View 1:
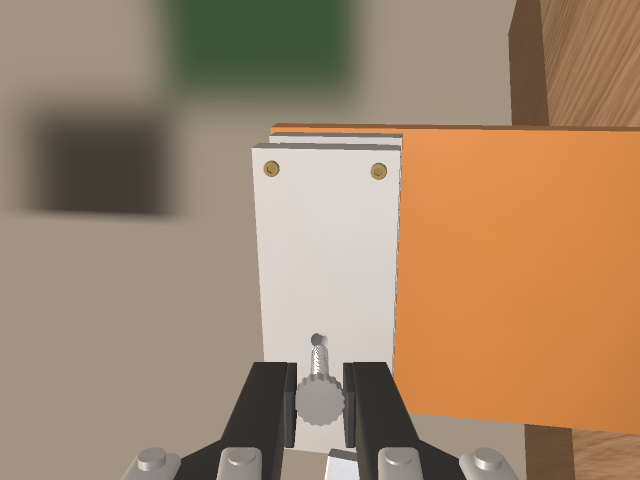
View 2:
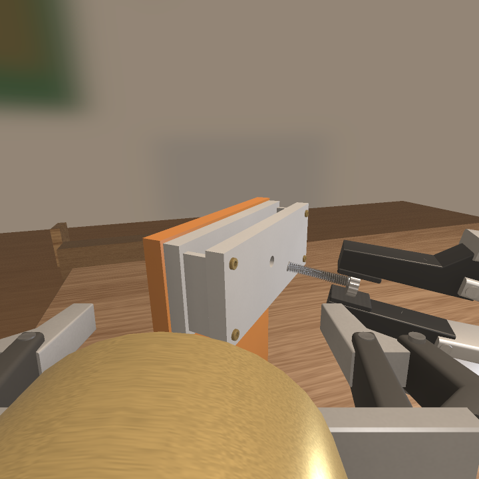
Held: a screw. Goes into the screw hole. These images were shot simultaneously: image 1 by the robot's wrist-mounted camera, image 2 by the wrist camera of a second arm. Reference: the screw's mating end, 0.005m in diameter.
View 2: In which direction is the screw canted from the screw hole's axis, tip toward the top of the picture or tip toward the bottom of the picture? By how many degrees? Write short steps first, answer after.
Tip at (287, 266)
30 mm back along its center line: (354, 283)
If it were straight, that would be at (355, 277)
The difference has a component of 5.8 px toward the bottom of the picture
At about 2.32 px/mm, that's 5.8 / 2.32 = 2.5 mm
Its rear end leans asin(2.5 / 30) = 5° that way, so its tip points toward the top of the picture
Answer: Up, 5 degrees
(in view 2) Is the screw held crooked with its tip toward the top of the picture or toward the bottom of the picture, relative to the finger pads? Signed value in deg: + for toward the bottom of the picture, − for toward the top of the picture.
0
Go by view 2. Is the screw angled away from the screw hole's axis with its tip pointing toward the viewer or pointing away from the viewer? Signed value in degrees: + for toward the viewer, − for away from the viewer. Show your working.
If it were straight, the screw would be seen about 73° from end-on
It's seen about 86° from end-on
Its rear end leans 86 - 73 = 13° away from the viewer, so its tip points toward the viewer
Answer: 13
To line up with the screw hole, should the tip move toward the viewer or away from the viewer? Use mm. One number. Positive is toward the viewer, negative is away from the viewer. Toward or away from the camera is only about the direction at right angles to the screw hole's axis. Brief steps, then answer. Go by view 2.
View 2: tip at (287, 266), screw hole at (271, 261)
View 1: tip at (319, 352), screw hole at (319, 340)
Let g be the gap along the axis, d the offset away from view 2's camera, and s the offset downward in view 2
s ≈ 0.9 mm
In view 2 it looks 7.7 mm out along the axis: 0.94 g + 0.35 d = 7.7
In view 1 it looks 3.1 mm out along the axis: 0.54 g - 0.84 d + 0.1 s = 3.1
Solving: g = 7.7 mm, d = 1.4 mm
Answer: 1.4
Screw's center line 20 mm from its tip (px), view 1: (319, 382)
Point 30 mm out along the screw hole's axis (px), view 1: (300, 401)
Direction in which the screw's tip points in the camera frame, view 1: [0.00, -0.18, 0.98]
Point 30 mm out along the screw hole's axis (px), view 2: (336, 272)
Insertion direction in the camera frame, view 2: [-0.88, -0.12, 0.46]
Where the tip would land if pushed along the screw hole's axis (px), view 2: (272, 263)
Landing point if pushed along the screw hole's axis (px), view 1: (323, 338)
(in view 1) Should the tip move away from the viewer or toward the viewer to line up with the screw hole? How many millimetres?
Away, 1.2 mm
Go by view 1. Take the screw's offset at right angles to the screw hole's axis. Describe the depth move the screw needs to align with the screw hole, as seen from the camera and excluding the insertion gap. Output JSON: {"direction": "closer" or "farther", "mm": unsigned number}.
{"direction": "farther", "mm": 1.2}
